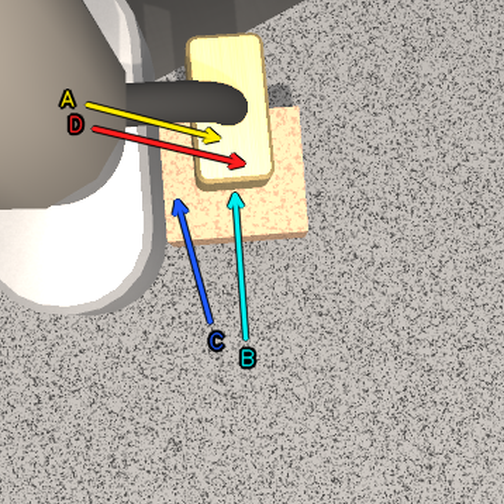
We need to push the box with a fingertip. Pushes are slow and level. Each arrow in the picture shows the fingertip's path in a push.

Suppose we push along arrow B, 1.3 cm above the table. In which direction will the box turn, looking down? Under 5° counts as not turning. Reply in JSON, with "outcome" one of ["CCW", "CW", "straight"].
{"outcome": "straight"}
